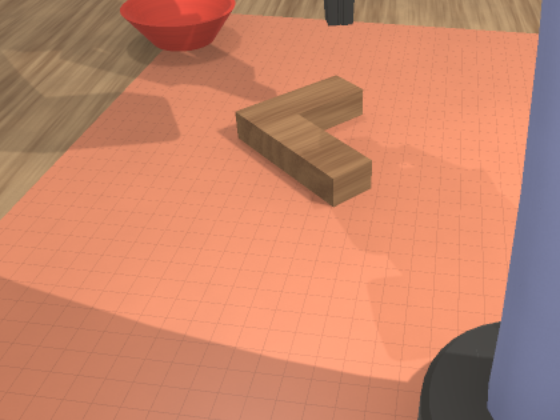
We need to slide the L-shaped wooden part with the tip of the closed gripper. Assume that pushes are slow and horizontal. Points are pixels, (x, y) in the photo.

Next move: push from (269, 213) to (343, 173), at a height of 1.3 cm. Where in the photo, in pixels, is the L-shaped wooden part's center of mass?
(307, 132)

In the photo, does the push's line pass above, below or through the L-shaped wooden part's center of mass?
Below it

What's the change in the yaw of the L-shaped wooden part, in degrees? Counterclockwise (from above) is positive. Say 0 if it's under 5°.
17
